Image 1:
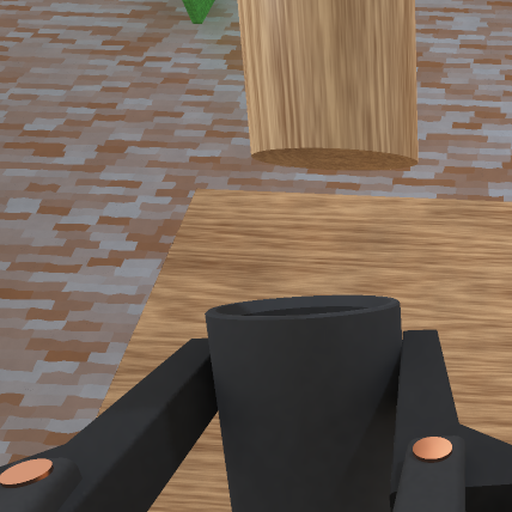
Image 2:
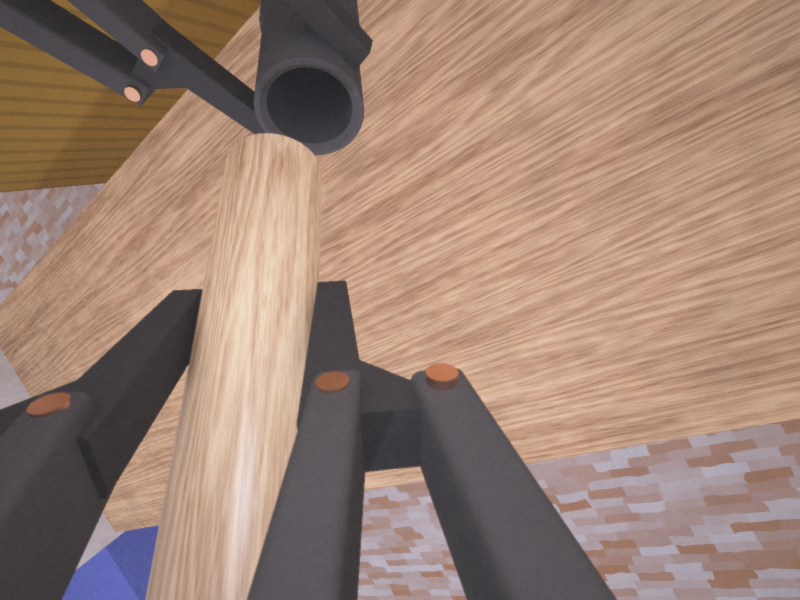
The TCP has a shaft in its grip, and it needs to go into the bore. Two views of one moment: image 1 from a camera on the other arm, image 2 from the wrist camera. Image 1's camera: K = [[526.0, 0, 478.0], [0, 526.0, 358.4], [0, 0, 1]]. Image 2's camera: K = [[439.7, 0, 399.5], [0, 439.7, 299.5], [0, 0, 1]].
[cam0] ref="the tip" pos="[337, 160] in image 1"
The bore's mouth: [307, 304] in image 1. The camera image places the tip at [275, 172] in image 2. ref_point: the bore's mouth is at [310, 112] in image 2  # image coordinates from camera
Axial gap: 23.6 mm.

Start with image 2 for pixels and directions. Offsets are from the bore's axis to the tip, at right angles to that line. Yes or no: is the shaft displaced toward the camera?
No

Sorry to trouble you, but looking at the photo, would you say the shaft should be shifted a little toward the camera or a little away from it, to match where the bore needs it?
toward

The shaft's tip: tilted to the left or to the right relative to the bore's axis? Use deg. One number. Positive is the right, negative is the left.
1

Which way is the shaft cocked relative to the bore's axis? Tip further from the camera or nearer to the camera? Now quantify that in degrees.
Nearer, 1°

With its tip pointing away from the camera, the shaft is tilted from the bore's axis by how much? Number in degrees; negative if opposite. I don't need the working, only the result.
-1
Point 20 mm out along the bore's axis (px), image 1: [296, 188]
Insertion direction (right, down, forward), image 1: [0.02, 0.98, 0.22]
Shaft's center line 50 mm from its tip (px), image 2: [259, 328]
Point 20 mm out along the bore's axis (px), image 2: [310, 155]
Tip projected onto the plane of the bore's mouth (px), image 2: [278, 119]
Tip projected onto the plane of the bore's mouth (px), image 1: [348, 306]

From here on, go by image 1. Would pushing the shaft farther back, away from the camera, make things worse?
No

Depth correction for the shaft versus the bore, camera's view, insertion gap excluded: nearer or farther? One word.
farther
